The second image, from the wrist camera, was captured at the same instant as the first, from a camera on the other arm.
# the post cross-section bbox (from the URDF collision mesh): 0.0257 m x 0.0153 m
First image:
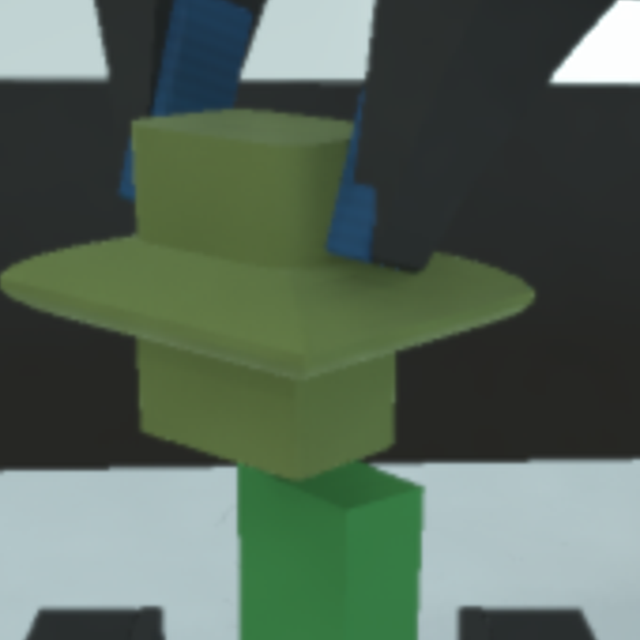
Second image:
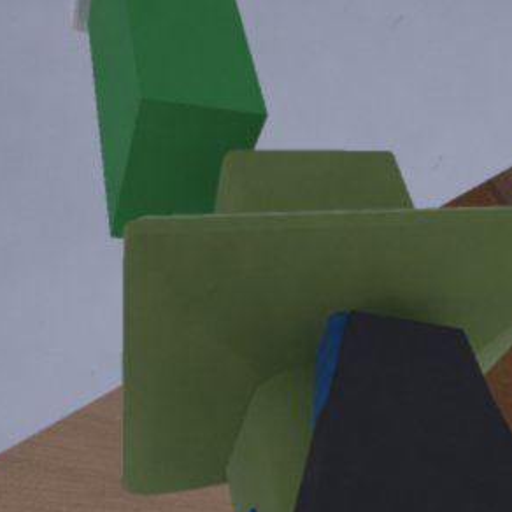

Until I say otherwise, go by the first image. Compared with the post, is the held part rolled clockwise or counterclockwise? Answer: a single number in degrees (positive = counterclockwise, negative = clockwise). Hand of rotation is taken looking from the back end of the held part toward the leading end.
+8

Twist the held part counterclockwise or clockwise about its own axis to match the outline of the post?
Clockwise

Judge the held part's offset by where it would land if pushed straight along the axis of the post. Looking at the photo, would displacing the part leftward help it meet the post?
No

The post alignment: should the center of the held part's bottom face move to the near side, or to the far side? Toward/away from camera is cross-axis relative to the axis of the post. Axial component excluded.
Far side

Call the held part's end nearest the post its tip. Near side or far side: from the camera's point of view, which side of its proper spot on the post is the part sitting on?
Near side

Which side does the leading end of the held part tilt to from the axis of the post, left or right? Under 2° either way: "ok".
ok
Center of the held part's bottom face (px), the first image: (265,438)
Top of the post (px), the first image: (329,474)
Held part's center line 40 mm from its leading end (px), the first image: (263,142)
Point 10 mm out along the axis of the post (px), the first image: (330,410)
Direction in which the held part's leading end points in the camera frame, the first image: [-0.01, 0.88, 0.47]
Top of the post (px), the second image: (184,180)
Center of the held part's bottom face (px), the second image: (287,232)
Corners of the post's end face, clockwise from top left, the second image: (140,97), (268,115), (216,242), (110,237)
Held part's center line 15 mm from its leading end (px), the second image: (313,329)
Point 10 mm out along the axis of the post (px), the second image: (194,240)
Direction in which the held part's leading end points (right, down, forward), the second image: [-0.25, -0.84, 0.49]
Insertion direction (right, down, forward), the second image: [-0.25, -0.84, 0.49]
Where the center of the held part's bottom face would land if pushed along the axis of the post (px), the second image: (275,185)
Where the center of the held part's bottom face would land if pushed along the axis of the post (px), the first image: (266,494)

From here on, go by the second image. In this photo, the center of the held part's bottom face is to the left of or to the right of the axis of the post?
Right

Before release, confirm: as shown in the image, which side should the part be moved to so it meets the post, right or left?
Left

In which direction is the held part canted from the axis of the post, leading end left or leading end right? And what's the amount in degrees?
0°
